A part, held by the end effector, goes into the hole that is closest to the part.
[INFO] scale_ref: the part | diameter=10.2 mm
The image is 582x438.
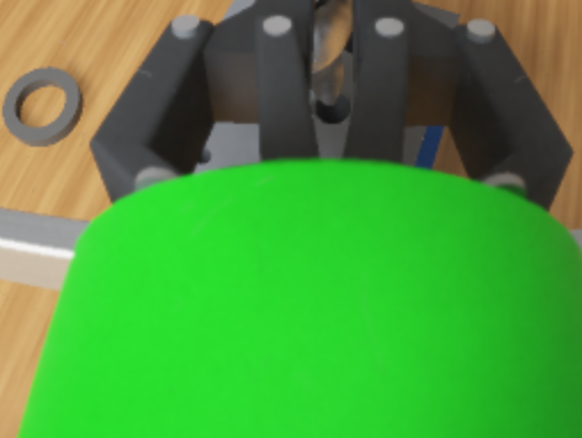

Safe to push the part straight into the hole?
Not yet. Tilt the part's back end 4° to the left, pivoting on its bottom. Shift the part 2.9 mm to the right and 1.7 mm away from the viewer. Then guide it straight in.
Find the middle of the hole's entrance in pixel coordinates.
[332, 106]
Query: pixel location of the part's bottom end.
[322, 91]
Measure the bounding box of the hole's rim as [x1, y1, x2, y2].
[314, 90, 351, 122]
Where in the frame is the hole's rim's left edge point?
[314, 105]
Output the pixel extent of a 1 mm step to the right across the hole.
3.5
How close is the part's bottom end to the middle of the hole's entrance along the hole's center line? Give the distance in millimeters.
11.0 mm
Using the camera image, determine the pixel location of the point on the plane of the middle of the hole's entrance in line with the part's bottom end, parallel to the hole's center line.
[322, 111]
